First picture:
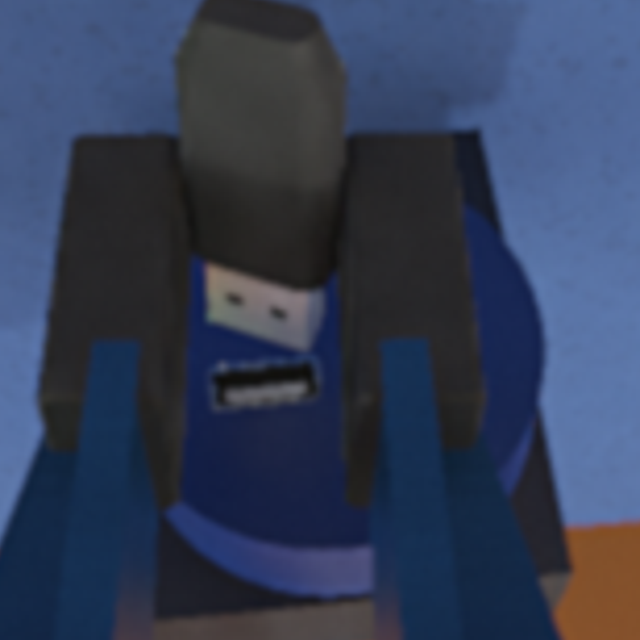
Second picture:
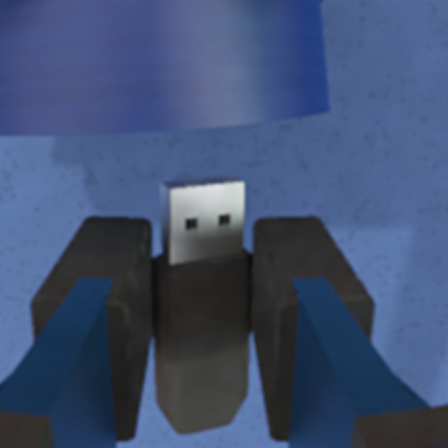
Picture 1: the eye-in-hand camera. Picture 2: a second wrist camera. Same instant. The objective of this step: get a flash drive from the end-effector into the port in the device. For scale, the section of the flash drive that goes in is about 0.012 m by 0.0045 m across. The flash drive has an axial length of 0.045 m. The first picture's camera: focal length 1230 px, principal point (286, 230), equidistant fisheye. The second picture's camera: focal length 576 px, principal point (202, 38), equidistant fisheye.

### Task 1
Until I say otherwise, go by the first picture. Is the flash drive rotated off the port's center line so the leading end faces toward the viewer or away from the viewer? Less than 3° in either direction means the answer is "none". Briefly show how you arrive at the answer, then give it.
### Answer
If it were straight, the flash drive would be seen about 30° from end-on
It's seen about 36° from end-on
Its tail end leans 36 - 30 = 6° away from the viewer, so its leading end points toward the viewer
Final answer: toward
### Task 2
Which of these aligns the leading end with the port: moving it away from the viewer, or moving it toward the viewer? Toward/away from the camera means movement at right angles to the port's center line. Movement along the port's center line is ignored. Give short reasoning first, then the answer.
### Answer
The first picture: leading end at (265, 321), port at (264, 383)
The second picture: leading end at (202, 181), port at (203, 121)
Let g be the gap along the axis, d the offset away from the first picture's camera, and s the offset to the right in the first picture
s ≈ 1.4 mm
In the first picture it looks 6.9 mm out along the axis: 0.45 g + 0.89 d - 0.01 s = 6.9
In the second picture it looks 9.0 mm out along the axis: 1.0 g - 0.04 d - 0.01 s = 9.0
Solving: g = 9.1 mm, d = 3.1 mm
Final answer: toward
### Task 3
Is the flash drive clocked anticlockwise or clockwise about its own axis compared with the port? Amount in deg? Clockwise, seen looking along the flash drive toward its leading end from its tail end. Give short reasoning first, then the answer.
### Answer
Across its leading end, its midline runs from (217, 305) to (314, 337)
Matched to the port, that would run from (212, 324) to (317, 317)
So it's rolled about 27° clockwise
Final answer: 27° clockwise
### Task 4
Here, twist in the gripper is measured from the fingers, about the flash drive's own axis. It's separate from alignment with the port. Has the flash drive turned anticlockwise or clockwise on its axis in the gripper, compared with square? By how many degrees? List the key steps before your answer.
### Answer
Across its leading end, its midline runs from (217, 305) to (314, 337)
Square in the fingers, that would run from (212, 321) to (318, 320)
So it's rolled about 22° clockwise
Final answer: 22° clockwise
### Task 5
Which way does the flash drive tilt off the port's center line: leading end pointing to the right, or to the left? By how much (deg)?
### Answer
5° left
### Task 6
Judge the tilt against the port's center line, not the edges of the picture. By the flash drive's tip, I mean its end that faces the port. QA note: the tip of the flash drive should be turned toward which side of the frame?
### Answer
Right
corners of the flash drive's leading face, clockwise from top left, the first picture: (224, 290), (321, 321), (307, 352), (209, 320)
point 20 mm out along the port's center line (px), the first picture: (248, 297)
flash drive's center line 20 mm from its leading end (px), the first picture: (262, 205)
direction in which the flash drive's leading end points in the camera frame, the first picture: [0.00, 0.64, 0.77]
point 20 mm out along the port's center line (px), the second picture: (213, 256)
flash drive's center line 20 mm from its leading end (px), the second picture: (202, 301)
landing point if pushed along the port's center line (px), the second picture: (198, 120)
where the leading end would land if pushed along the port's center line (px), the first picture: (271, 358)
